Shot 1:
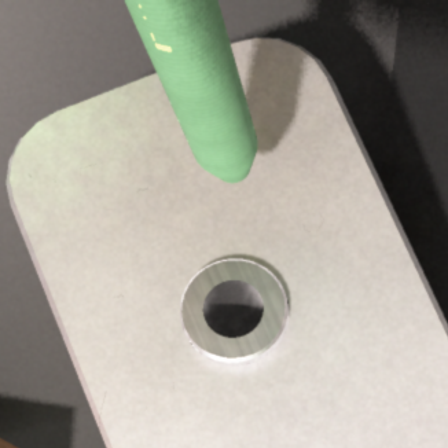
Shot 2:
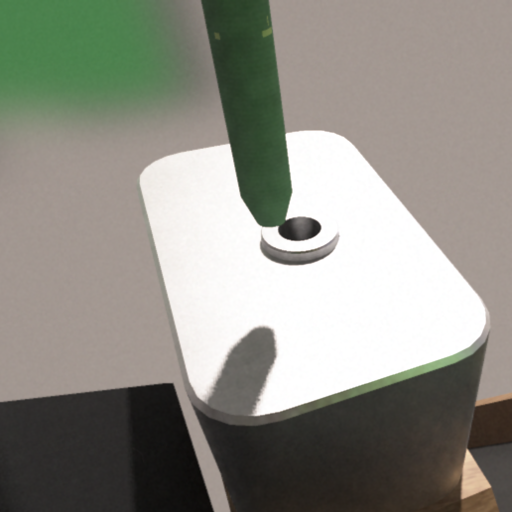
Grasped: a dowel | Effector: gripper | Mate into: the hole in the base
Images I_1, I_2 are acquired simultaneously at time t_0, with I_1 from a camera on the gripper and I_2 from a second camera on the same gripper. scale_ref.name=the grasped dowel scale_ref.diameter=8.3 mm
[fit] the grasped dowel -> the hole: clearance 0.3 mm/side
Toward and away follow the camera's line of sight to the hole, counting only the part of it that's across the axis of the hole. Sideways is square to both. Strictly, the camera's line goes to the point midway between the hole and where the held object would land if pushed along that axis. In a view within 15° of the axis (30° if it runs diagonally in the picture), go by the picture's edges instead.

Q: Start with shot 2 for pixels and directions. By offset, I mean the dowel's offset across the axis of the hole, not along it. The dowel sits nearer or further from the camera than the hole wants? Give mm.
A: Nearer, 14.5 mm.
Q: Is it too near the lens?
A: Yes
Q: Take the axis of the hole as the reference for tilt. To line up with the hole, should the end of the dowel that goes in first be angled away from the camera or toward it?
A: away
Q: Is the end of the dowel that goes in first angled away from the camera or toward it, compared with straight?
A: toward
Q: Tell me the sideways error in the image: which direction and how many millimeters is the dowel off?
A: Left, 4.9 mm
